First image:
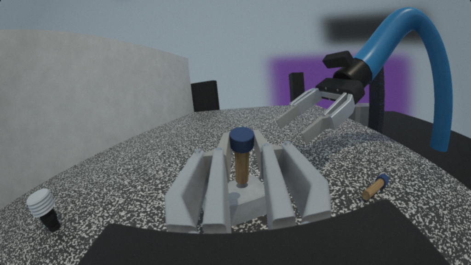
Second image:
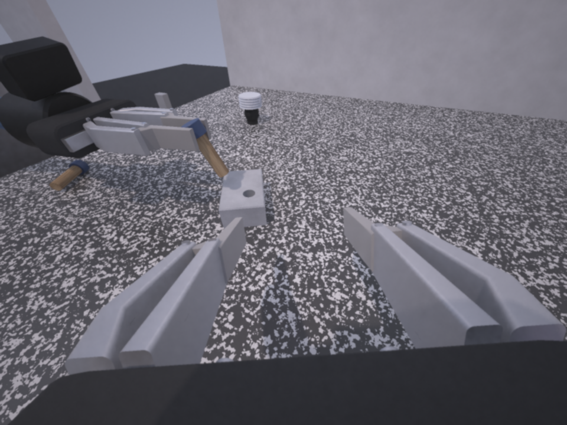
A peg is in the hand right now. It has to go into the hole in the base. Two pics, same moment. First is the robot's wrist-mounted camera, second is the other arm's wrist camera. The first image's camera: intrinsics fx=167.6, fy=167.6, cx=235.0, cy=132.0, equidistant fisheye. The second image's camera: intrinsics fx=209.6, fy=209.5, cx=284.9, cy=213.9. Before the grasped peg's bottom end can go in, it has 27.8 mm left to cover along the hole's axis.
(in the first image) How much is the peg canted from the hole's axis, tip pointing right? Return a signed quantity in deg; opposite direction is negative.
-4
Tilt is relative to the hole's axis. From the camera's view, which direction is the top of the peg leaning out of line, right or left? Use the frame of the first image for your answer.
Right
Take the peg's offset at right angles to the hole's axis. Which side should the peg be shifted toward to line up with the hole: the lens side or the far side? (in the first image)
the far side
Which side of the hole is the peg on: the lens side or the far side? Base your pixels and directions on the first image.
the lens side
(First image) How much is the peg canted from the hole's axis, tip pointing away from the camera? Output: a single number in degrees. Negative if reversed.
21
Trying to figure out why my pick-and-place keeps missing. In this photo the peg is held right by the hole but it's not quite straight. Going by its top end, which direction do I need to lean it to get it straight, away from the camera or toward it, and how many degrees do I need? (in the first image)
Away from the camera, 21°
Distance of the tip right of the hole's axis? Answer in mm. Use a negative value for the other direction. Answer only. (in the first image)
0.5
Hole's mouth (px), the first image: x=242, y=185
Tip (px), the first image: x=241, y=179
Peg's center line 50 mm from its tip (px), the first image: x=241, y=148
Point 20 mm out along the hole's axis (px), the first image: x=240, y=173
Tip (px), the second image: x=223, y=173
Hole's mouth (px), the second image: x=249, y=193
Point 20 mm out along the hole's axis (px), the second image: x=247, y=181
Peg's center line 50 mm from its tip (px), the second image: x=199, y=138
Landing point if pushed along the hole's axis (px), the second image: x=227, y=190
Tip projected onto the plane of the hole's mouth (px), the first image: x=243, y=197
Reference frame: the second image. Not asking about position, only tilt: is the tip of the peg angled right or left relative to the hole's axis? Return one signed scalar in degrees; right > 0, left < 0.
20
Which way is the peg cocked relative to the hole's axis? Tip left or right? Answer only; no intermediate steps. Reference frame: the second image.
Right
